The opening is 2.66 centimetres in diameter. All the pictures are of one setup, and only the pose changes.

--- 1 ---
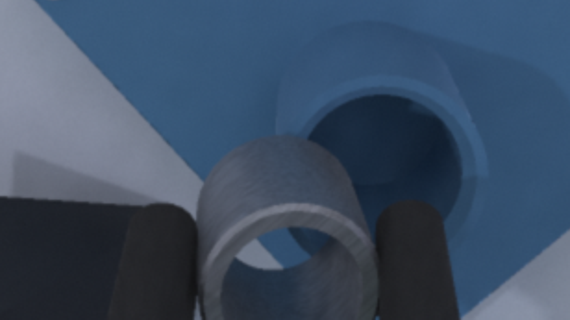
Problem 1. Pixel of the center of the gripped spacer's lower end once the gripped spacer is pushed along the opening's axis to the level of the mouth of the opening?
(276, 204)

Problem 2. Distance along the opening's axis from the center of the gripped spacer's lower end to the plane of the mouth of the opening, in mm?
2 mm

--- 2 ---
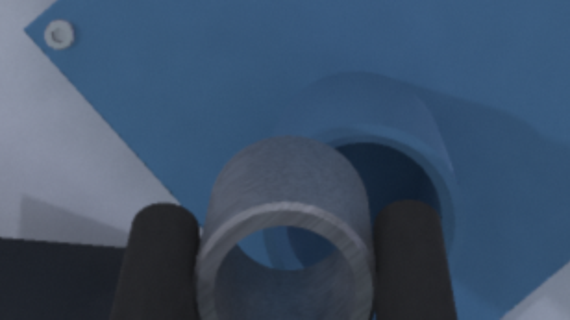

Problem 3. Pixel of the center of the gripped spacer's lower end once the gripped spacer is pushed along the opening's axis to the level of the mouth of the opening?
(290, 185)

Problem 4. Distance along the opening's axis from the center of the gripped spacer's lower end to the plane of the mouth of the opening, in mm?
11 mm

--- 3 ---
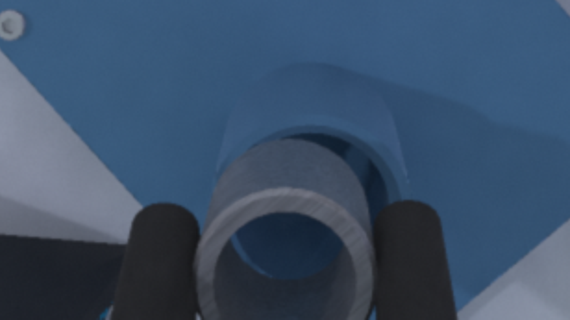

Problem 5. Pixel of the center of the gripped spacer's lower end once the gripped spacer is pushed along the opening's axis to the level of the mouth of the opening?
(289, 196)

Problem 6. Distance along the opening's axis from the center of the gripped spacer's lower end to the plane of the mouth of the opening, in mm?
9 mm
